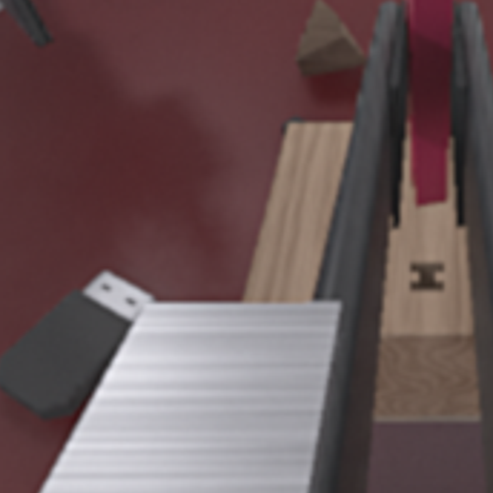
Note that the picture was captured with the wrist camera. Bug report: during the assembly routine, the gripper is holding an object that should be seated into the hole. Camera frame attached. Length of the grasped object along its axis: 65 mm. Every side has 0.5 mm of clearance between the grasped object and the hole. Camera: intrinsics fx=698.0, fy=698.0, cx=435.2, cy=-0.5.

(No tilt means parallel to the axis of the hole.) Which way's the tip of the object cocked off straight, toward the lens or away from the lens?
Away
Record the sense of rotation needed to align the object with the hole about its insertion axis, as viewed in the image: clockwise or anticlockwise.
clockwise
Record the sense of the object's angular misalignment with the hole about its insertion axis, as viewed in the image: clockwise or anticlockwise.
anticlockwise
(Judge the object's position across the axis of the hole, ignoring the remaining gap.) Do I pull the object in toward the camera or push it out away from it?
Pull it in toward the camera, 4 mm.
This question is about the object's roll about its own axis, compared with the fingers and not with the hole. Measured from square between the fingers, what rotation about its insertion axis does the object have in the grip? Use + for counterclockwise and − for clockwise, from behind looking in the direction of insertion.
10°
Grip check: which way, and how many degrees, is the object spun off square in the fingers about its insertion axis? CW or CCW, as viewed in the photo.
CCW 10°
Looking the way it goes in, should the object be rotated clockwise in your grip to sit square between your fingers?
Yes
